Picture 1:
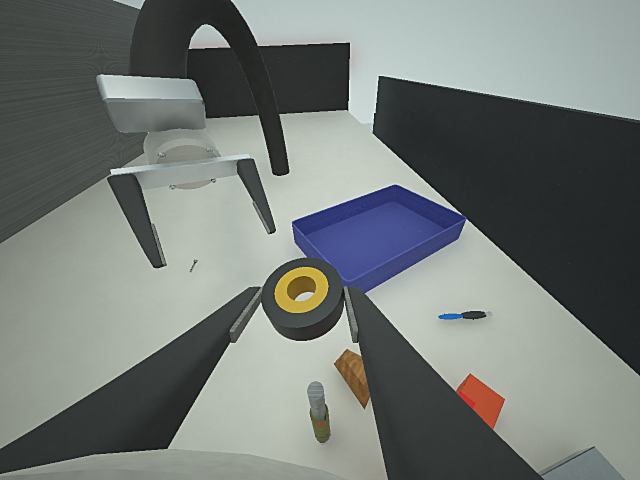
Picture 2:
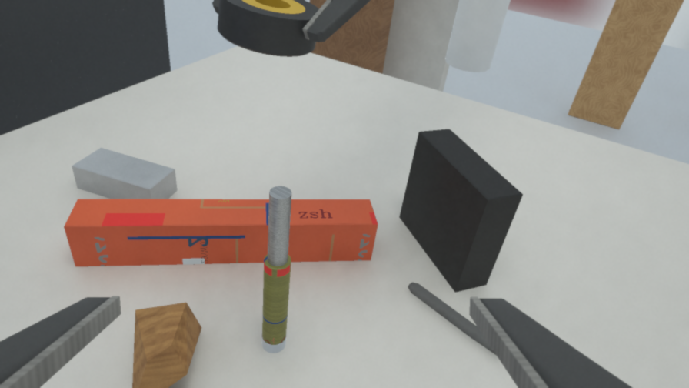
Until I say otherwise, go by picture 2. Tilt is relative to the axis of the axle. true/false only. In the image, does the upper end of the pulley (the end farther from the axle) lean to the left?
false
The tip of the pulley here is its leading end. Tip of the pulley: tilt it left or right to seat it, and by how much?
Right by 7°
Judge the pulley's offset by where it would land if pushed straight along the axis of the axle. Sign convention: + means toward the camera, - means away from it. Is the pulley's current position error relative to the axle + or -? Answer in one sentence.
The error is +.
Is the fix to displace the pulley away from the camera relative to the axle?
Yes
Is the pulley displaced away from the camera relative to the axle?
No
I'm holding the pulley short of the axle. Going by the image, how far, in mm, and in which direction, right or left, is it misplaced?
7.0 mm, left
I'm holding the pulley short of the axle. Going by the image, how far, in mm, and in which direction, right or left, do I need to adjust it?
7.0 mm, right
